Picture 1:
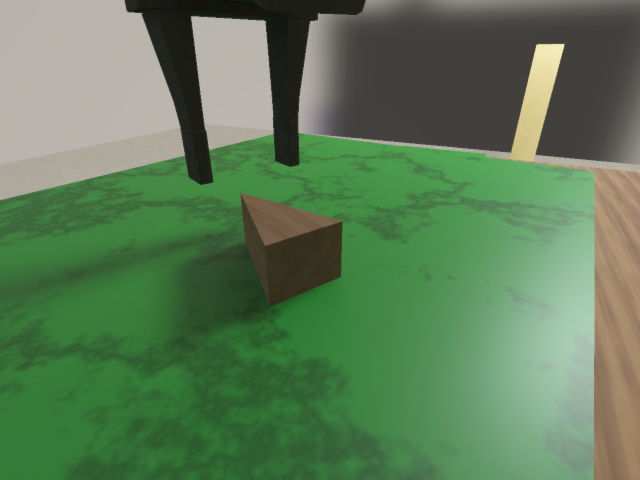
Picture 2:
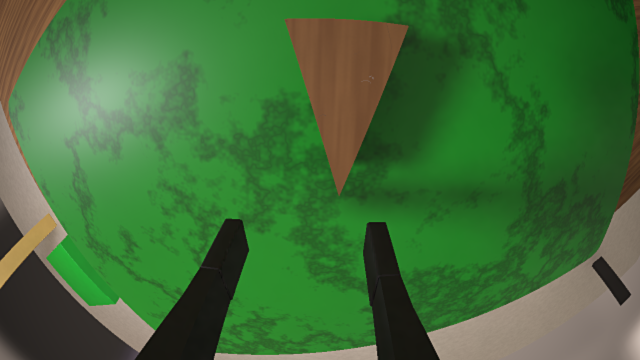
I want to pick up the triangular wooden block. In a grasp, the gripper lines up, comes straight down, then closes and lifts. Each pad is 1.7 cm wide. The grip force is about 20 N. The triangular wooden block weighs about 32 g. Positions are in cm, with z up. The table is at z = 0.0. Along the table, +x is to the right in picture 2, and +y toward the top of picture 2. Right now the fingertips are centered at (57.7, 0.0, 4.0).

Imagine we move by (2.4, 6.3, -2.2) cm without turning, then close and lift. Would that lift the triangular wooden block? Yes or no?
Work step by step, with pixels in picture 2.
Open fingertips: (296, 88) and (421, 92)
Their height above the table: 1.9 cm
Way in: clear.
The fingers overlap it by 1.5 cm from their tips.
Width at the pads: 3.3 cm
Once gripped, the pads press on it about 15° from head-on.
Weight: about 32 g
Center of mass: (342, 79), 0.3 cm horizontally from the middle of where it's gripped
The pads can hold that.
Answer: Yes

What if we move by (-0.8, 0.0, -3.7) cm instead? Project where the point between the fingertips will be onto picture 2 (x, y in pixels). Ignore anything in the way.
(295, 196)

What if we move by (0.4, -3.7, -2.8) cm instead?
(316, 253)

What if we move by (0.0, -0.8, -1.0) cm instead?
(306, 237)

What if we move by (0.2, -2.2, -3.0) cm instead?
(313, 233)

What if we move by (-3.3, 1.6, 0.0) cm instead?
(229, 207)

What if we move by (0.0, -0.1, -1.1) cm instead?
(306, 224)
